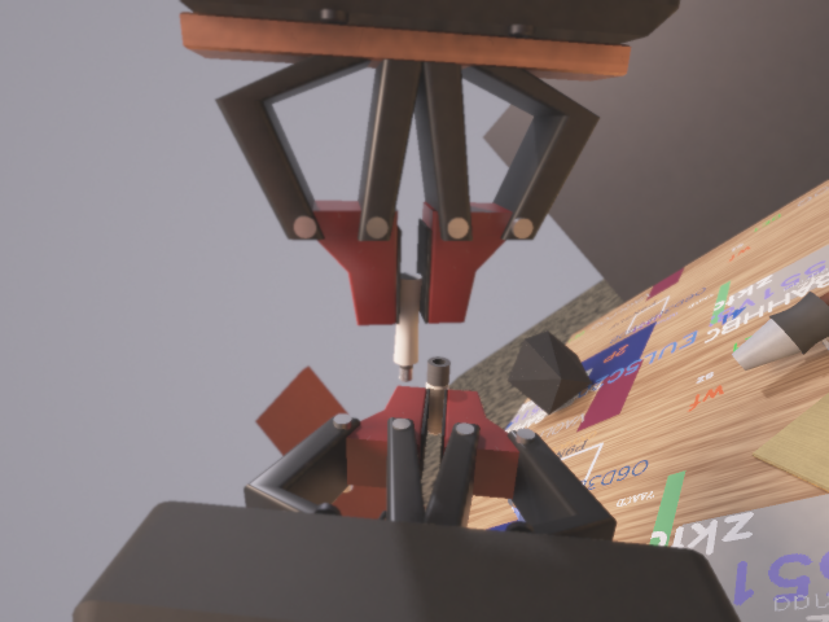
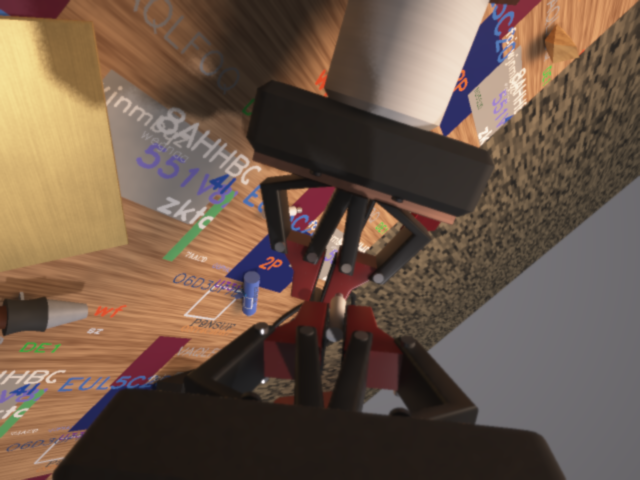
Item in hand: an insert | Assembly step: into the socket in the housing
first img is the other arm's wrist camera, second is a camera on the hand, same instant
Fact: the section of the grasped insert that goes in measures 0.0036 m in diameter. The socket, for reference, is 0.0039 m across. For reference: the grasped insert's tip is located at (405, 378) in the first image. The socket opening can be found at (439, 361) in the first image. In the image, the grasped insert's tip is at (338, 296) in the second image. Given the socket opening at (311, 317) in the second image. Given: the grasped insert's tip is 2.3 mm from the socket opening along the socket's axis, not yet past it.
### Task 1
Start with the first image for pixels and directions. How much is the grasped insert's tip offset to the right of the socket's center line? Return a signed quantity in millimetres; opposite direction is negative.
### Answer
-9.1
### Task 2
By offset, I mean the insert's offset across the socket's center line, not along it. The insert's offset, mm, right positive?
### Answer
-9.1 mm
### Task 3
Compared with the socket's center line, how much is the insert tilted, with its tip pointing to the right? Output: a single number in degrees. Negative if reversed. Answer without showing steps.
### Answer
0.0
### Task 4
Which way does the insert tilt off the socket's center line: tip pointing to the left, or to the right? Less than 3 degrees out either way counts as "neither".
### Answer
neither
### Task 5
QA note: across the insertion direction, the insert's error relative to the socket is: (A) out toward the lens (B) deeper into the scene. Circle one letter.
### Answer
A
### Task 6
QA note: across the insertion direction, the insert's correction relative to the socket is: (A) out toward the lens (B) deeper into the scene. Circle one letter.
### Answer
B
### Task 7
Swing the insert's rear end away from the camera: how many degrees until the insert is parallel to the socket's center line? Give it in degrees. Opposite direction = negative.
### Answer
0.0
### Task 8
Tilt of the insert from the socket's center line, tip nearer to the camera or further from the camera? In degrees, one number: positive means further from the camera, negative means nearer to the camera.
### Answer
0.0
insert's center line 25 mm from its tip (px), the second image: (335, 329)
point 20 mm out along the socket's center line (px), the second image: (305, 344)
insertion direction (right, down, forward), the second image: [0.09, -0.36, 0.93]
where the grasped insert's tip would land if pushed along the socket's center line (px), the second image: (339, 293)
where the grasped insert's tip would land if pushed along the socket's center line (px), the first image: (405, 386)
